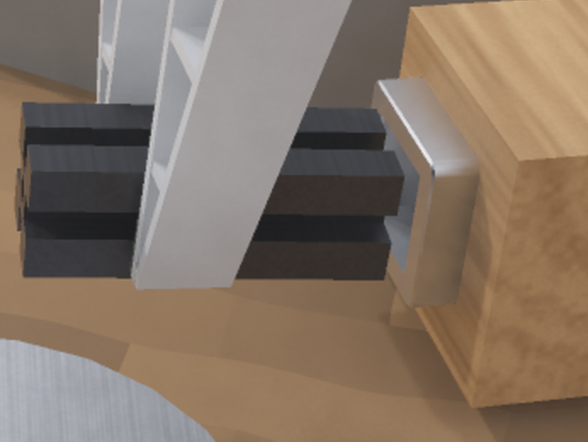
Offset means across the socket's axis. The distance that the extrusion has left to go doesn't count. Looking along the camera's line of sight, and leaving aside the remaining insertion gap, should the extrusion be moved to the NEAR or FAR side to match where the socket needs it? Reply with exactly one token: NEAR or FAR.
FAR

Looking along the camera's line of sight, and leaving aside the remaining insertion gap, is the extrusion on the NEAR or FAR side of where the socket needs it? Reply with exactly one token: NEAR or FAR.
NEAR

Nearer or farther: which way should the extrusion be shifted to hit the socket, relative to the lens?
Farther

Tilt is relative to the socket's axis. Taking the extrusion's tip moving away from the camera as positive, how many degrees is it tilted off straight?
-3.9°

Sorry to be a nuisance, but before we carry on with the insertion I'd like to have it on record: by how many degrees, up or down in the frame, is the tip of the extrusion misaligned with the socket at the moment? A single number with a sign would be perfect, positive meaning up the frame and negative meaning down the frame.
-5.3°

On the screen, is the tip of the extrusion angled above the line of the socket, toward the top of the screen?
No
